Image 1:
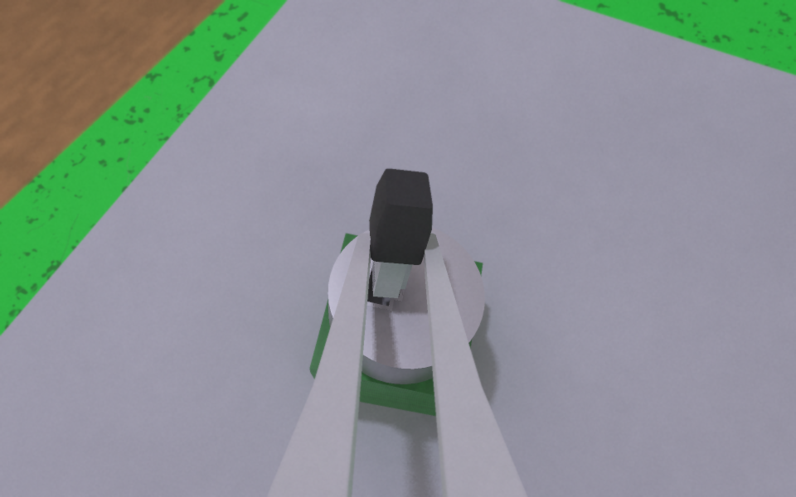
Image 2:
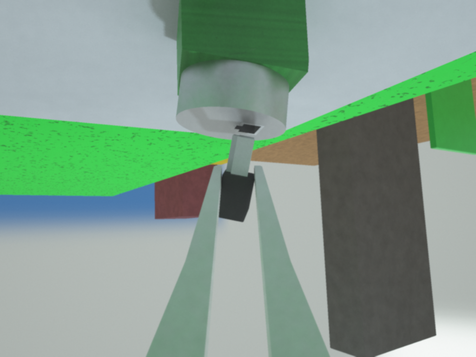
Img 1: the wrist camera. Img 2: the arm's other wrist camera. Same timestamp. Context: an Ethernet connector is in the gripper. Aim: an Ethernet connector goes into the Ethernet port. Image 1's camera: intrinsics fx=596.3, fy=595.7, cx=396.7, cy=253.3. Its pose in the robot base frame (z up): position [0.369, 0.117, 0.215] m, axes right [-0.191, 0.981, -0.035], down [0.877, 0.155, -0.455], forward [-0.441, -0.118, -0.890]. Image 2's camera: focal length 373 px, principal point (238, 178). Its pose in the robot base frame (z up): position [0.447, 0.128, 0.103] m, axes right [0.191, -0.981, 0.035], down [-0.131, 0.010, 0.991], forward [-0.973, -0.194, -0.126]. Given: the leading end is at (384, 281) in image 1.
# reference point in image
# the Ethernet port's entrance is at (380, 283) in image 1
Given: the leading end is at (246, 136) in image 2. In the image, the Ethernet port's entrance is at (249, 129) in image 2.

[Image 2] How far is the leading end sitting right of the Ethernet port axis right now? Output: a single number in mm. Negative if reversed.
-0.7
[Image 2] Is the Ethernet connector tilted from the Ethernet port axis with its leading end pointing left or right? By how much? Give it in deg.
Right, 5°
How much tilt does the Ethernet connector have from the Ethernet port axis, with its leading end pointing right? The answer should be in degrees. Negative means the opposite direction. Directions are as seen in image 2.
5
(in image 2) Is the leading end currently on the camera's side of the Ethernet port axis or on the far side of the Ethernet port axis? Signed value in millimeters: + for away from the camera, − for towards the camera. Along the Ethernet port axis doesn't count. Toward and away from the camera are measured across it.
-0.7
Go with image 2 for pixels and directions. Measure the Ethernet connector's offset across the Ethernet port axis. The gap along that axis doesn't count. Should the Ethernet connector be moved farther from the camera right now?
Yes
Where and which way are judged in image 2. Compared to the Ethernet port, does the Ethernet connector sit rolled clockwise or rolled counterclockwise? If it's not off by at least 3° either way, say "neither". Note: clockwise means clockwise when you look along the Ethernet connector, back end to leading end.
Counterclockwise
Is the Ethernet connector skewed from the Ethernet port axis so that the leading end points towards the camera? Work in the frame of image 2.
Yes
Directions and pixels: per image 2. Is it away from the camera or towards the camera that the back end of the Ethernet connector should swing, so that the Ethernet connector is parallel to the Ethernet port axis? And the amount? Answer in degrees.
Towards, 19°
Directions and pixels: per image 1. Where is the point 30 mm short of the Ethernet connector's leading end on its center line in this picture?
(405, 197)
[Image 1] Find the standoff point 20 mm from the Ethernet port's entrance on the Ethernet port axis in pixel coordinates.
(386, 252)
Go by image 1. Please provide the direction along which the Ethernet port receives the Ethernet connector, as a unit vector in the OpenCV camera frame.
[-0.09, 0.43, 0.90]
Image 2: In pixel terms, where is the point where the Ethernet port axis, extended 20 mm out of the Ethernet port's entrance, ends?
(244, 178)
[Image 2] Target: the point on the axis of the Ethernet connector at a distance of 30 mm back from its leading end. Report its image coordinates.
(232, 208)
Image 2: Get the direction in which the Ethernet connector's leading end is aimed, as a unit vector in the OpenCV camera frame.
[0.18, -0.97, -0.18]
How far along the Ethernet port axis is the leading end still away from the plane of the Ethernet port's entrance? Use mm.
3.5 mm
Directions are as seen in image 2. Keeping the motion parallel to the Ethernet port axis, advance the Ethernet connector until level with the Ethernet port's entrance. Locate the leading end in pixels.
(247, 128)
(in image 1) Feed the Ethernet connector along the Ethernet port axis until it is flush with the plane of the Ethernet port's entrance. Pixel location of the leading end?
(383, 286)
